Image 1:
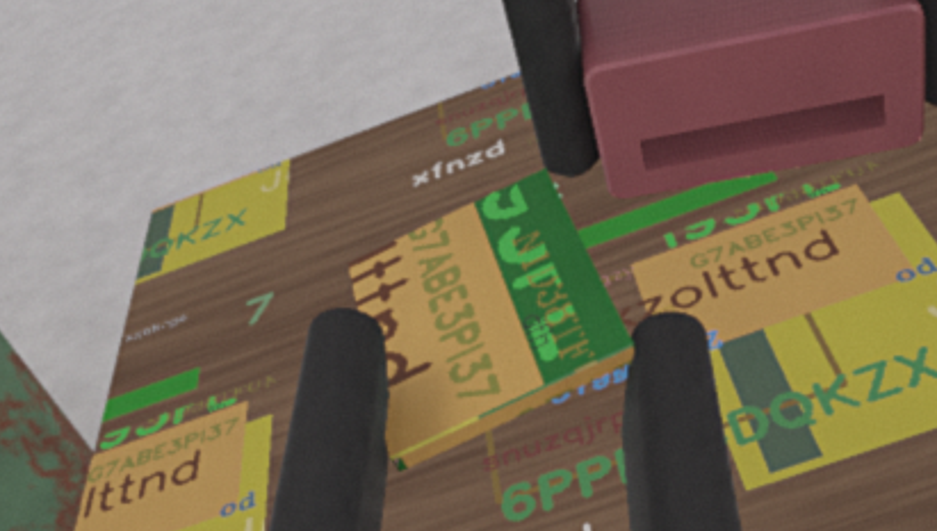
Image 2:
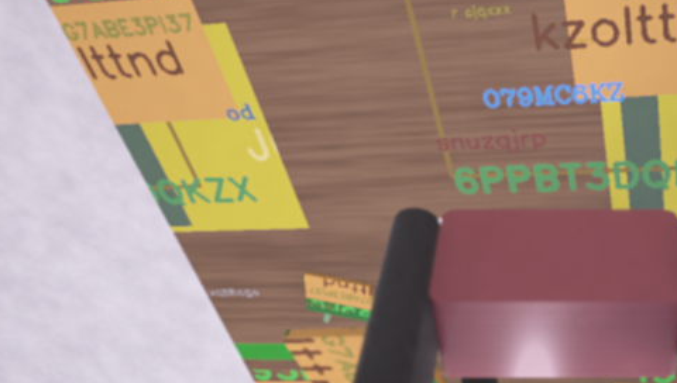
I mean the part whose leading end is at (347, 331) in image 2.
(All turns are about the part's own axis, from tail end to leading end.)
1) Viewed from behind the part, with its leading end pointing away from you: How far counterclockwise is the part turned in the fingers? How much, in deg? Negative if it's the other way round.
23
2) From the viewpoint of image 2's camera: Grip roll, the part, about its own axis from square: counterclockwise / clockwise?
Clockwise
